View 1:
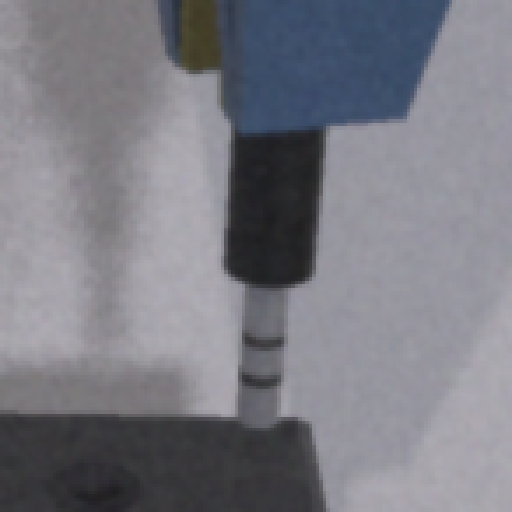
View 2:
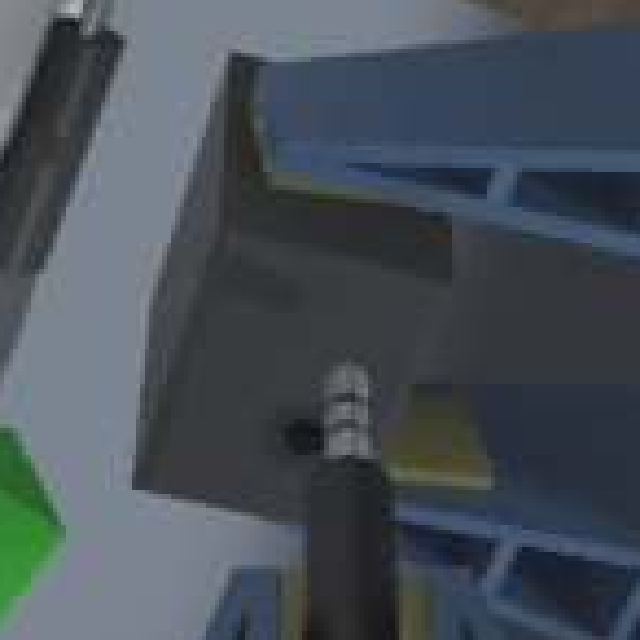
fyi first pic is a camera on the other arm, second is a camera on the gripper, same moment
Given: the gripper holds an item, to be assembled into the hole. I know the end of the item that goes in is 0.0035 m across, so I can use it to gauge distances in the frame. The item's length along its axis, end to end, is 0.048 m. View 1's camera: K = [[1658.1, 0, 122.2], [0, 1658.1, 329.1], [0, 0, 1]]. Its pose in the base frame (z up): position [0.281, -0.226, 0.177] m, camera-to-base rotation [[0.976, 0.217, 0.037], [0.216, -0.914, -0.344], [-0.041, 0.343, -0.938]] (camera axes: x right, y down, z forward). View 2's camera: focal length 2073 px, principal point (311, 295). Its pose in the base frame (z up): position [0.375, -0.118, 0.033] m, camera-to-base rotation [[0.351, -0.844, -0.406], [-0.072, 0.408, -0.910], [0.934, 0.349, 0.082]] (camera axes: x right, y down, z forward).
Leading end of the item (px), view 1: (257, 422)
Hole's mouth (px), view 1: (94, 489)
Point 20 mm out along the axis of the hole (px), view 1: (97, 273)
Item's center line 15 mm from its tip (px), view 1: (269, 256)
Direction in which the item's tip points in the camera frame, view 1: [-0.03, 0.88, 0.47]
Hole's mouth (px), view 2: (303, 437)
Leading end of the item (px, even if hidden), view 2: (346, 377)
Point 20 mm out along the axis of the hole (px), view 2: (301, 595)
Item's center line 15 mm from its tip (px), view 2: (348, 497)
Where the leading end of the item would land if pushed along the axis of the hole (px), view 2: (345, 328)
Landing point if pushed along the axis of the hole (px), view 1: (252, 491)
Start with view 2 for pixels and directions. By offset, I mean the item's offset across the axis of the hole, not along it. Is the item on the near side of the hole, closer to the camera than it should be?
Yes
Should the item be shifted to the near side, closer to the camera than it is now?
No
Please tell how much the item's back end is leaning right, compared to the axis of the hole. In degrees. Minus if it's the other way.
0
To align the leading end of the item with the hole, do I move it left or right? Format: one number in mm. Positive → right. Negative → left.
-3.8
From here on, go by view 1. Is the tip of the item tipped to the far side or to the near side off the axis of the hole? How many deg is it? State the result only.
0°
